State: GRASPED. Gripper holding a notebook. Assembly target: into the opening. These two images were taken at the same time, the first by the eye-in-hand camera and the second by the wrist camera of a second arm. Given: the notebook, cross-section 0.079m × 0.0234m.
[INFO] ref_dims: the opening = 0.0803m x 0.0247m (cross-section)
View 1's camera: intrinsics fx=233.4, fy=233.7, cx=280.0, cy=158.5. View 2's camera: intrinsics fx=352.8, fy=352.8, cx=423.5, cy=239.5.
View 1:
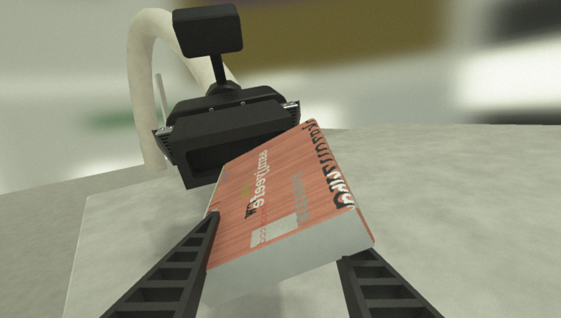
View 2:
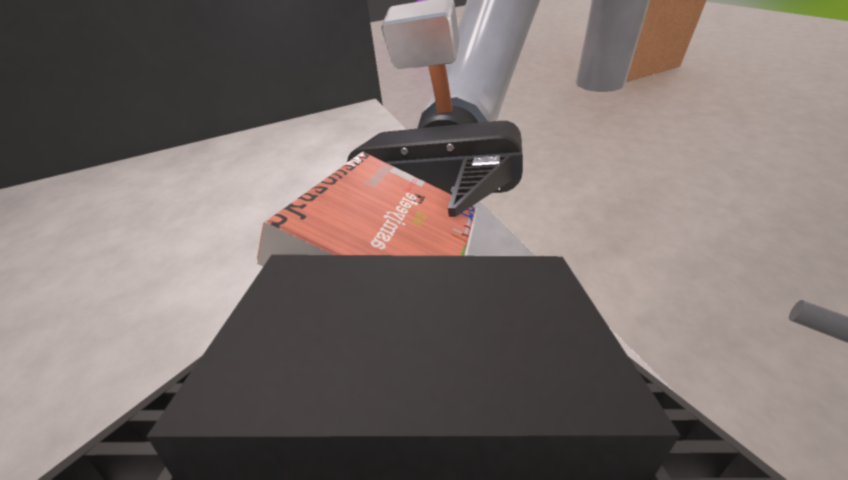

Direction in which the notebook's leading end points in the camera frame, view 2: [-0.22, 0.48, -0.85]
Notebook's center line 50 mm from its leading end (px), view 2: (389, 228)
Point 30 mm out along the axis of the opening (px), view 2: (414, 262)
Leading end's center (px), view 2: (350, 286)
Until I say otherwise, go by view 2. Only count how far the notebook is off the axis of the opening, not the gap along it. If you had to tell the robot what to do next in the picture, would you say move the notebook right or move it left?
I'd say move it right.
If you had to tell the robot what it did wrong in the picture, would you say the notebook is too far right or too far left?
I'd say it's too far left.
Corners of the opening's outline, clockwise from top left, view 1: (183, 152), (286, 129), (290, 156), (193, 179)
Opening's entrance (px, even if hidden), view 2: (413, 308)
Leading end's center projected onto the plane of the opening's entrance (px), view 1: (270, 147)
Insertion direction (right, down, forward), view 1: [-0.25, -0.43, 0.87]
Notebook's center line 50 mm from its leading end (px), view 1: (273, 193)
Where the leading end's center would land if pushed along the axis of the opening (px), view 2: (344, 308)
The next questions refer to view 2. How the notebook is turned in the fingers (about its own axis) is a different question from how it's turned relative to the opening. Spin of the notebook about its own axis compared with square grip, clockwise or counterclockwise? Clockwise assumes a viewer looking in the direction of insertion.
Counterclockwise
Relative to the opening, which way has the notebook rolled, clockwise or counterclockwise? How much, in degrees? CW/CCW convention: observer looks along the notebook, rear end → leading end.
Counterclockwise, 22°
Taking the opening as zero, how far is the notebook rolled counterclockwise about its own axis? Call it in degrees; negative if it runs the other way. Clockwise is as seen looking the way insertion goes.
22
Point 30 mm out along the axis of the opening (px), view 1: (245, 172)
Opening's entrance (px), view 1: (240, 154)
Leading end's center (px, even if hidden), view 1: (274, 153)
